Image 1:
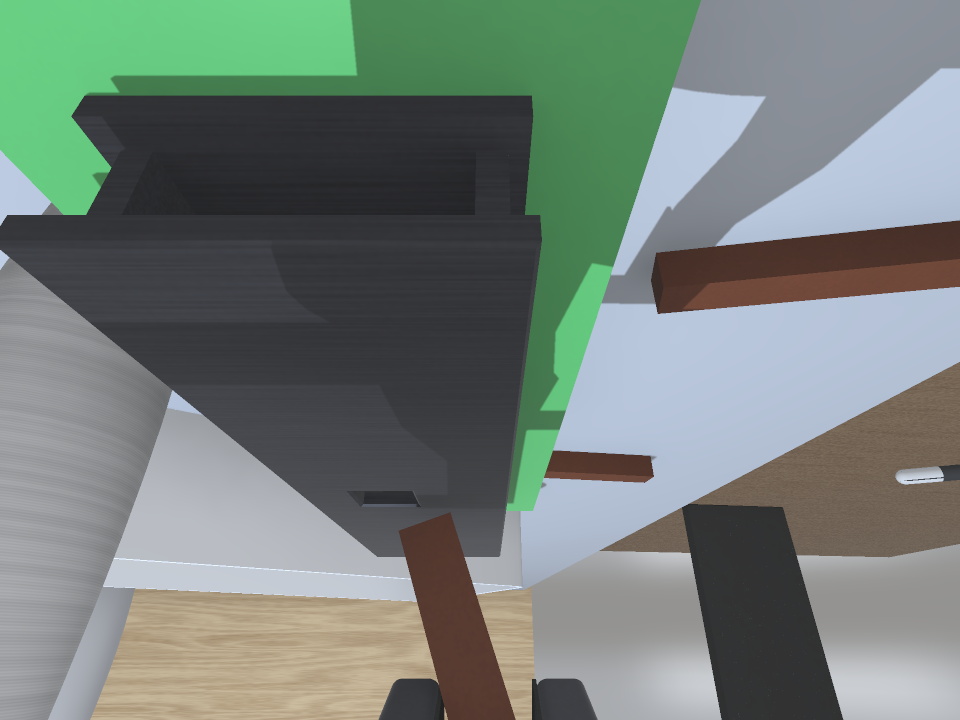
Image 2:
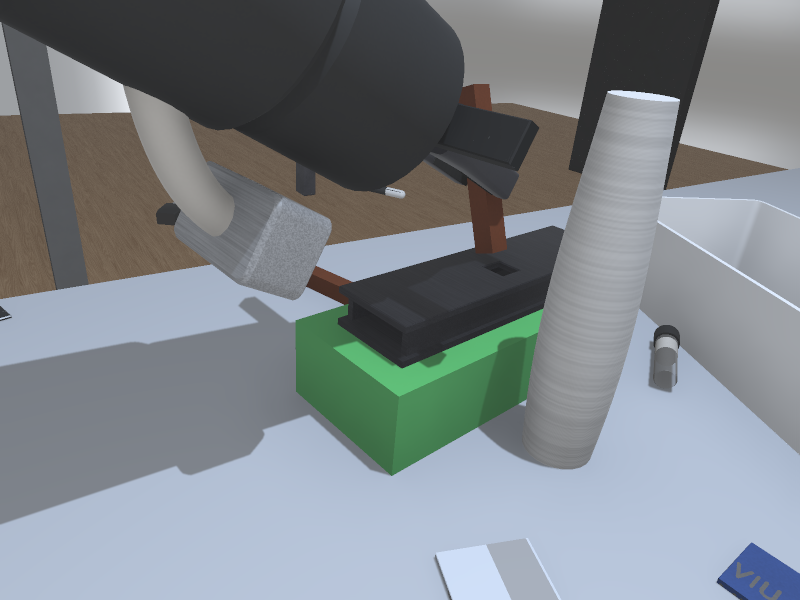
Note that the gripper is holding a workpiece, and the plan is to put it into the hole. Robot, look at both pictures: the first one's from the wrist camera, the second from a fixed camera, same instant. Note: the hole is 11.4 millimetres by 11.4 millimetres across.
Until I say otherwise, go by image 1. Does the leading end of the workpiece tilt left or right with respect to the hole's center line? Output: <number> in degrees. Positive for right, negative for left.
-19
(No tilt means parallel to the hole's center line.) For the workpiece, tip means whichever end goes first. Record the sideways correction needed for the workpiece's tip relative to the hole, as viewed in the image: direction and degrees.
Right, 19°
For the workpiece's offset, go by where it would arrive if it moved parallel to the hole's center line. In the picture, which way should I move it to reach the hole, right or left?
left
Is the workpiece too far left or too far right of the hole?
right
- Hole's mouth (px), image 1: [385, 499]
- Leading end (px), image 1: [427, 526]
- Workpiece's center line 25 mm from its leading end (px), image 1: [468, 667]
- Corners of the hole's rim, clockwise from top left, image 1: [349, 491], [411, 491], [418, 506], [363, 506]
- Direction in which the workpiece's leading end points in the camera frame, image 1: [-0.34, -0.83, 0.45]
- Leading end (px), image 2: [491, 251]
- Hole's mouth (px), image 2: [501, 268]
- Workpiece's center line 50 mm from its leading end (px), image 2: [478, 138]
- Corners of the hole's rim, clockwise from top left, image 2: [483, 266], [499, 261], [519, 270], [502, 275]
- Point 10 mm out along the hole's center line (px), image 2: [504, 247]
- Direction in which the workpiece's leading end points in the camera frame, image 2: [0.14, 0.97, 0.20]
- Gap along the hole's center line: 4.8 mm
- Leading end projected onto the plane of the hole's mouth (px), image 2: [489, 261]
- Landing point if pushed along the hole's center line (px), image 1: [428, 501]
